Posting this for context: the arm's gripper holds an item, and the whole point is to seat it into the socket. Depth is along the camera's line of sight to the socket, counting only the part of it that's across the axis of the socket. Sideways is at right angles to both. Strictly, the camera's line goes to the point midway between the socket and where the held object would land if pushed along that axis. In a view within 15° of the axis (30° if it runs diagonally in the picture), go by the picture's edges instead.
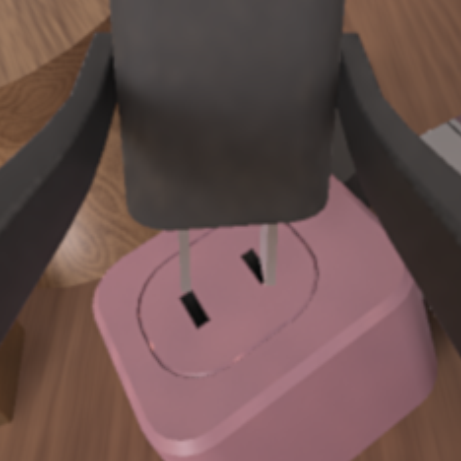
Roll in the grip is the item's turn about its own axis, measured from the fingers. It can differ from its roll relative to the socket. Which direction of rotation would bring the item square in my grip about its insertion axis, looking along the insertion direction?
Clockwise

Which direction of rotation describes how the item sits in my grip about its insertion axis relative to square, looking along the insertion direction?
Counterclockwise

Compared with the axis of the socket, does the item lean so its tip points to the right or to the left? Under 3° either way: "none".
Left

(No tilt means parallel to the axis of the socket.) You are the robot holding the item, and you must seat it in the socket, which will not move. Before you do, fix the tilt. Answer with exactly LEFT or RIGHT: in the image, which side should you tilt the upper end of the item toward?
LEFT

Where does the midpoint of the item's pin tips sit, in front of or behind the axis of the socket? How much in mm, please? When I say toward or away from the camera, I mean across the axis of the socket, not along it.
7.1 mm in front

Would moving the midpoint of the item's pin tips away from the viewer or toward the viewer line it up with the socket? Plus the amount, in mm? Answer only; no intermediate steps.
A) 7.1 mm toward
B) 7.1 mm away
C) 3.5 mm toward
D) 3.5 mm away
B

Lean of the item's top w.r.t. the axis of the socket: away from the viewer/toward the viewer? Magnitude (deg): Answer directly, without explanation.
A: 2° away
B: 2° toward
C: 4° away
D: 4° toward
A

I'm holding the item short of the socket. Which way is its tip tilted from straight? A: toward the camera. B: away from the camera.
A

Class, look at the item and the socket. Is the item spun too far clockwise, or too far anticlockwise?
clockwise

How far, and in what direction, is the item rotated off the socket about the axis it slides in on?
22 degrees clockwise

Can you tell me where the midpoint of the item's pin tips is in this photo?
(226, 274)

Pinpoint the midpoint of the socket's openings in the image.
(225, 287)

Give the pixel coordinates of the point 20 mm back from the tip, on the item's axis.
(226, 169)

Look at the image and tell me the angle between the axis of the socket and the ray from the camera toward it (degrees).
38

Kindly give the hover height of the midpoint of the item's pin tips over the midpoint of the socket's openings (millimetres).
11.6

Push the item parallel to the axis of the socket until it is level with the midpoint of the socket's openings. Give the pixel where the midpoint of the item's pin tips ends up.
(247, 316)

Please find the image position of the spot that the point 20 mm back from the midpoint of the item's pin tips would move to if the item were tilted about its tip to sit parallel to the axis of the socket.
(184, 189)
